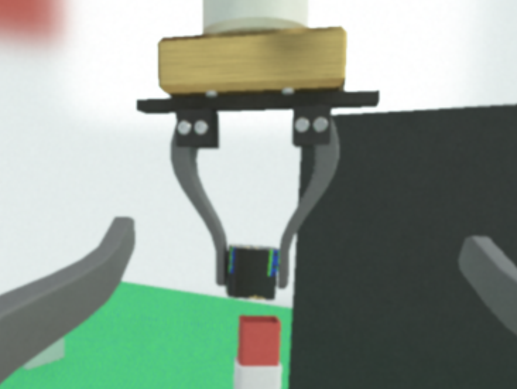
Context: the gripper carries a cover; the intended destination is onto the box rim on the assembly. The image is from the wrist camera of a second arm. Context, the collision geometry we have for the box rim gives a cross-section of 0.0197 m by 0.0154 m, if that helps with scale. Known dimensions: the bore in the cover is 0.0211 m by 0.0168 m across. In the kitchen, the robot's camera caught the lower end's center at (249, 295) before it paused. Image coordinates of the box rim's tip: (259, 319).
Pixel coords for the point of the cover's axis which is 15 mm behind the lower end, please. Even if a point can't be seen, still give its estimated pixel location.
(252, 265)
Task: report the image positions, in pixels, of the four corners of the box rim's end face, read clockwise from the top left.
(238, 314), (276, 315), (282, 323), (241, 322)
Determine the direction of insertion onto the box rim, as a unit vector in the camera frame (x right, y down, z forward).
[-0.03, 0.99, 0.16]
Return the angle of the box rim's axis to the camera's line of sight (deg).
76
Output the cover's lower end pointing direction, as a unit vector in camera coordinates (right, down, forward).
[-0.08, 0.99, 0.13]
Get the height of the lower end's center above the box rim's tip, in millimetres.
11
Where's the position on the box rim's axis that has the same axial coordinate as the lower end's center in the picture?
(260, 296)
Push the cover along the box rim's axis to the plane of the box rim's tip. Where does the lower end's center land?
(248, 317)
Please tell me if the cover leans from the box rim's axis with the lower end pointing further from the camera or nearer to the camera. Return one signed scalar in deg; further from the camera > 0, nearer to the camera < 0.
-2
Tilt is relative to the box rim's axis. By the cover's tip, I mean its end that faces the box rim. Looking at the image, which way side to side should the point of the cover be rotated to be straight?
Right
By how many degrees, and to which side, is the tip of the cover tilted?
3° to the left
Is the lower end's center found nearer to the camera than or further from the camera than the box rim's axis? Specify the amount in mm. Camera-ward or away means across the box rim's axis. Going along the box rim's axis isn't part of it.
Unclear from this view: somewhere between 3 mm nearer and 9 mm further. I'd look again from closer, or from another side.
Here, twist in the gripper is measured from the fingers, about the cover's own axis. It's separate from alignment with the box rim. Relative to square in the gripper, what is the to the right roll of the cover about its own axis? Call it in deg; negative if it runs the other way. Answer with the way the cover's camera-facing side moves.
16
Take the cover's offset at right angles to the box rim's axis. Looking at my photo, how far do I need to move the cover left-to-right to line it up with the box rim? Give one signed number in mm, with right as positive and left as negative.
+5 mm
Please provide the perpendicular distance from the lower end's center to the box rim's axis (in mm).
5
